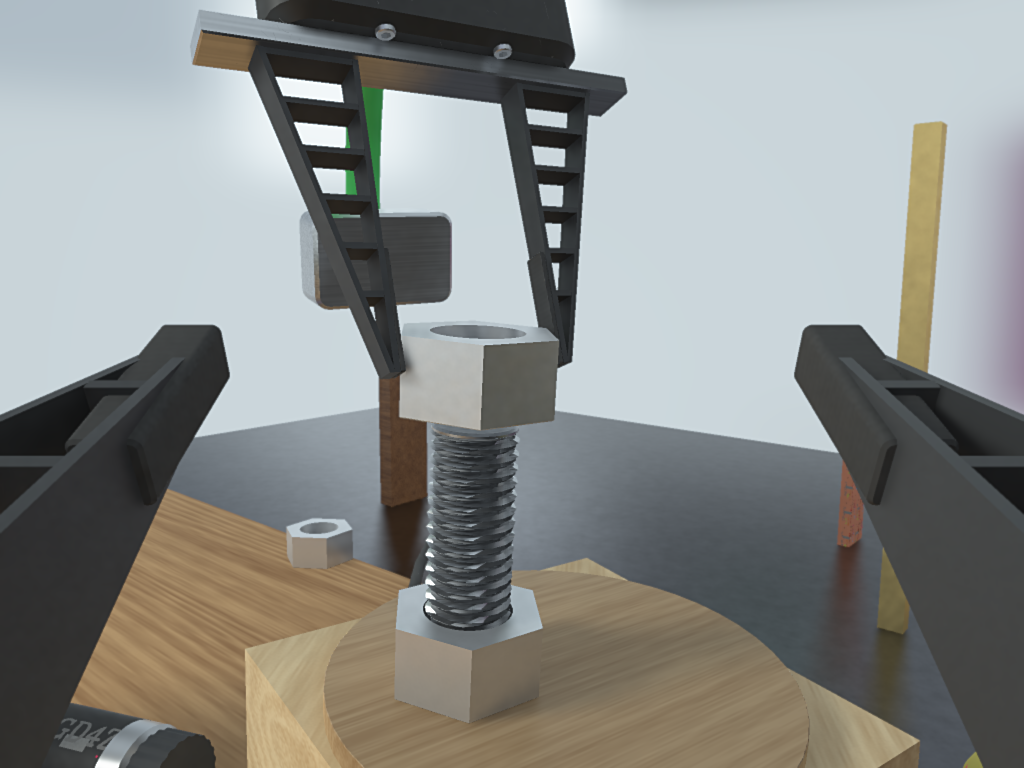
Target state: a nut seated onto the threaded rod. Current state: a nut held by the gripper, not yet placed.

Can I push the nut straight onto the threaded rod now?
Yes. It's lined up and straight, so push it straight on.
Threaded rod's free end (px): (475, 422)
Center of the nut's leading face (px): (475, 409)
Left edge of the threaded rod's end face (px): (433, 421)
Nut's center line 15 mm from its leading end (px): (477, 352)
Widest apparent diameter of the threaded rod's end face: 83 px
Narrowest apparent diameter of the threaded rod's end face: 21 px
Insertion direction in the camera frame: [-0.05, 0.98, 0.20]
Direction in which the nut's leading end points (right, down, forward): [-0.05, 0.98, 0.20]
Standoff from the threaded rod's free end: 0.4 cm
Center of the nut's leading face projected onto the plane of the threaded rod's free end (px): (474, 422)
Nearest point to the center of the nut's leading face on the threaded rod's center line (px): (475, 409)
